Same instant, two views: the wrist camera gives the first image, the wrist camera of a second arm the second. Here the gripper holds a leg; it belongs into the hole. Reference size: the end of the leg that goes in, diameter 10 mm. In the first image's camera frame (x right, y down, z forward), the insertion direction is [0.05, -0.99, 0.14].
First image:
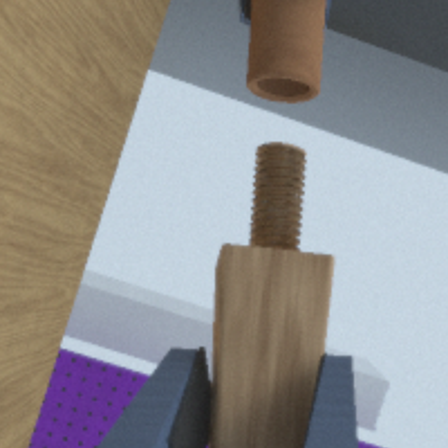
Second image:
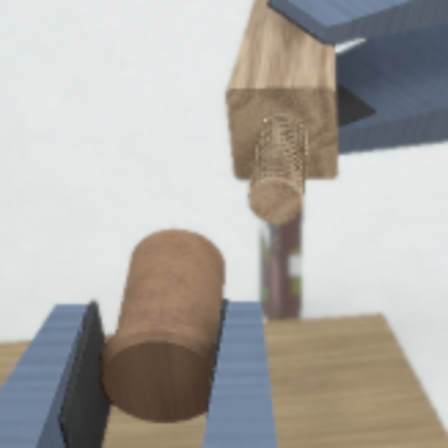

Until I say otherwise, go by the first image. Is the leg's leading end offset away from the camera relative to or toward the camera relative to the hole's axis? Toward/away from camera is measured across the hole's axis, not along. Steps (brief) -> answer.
The first image: leading end at (281,150), hole at (283,90)
The second image: leading end at (275,202), hole at (178,265)
Let g be the gap along the axis, d the offset away from the first image's camera, and s the offset to the right in the first image
s ≈ 0.5 mm
In the first image it looks 11.3 mm out along the axis: 0.93 g + 0.36 d = 11.3
In the second image it looks 14.9 mm across the axis (right is positive): -0.99 d - 0.13 s = 14.9
Solving: g = 18.0 mm, d = -15.1 mm
So: toward
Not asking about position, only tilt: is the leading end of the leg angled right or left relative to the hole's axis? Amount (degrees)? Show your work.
Leading end at (281,150)
50 mm back along its center line: (262,412)
If it were straight, that would be at (263,413)
The difference has a component of 1.5 px left
At about 5.5 px/mm, that's 1.5 / 5.5 = 0.3 mm
Its rear end leans asin(0.3 / 50) = 0° that way
So: 0 degrees
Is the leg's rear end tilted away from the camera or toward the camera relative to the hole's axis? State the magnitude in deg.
2 degrees toward
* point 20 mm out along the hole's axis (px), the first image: (276,182)
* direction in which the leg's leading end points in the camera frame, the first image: [0.05, -0.98, 0.18]
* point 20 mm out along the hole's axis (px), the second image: (189,193)
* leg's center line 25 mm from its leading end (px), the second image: (284,126)
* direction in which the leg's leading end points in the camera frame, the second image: [-0.01, 0.61, -0.79]
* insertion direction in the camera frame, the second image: [0.03, 0.62, -0.78]
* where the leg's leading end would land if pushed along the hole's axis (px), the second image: (272,267)
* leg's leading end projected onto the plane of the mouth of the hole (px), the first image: (287,60)
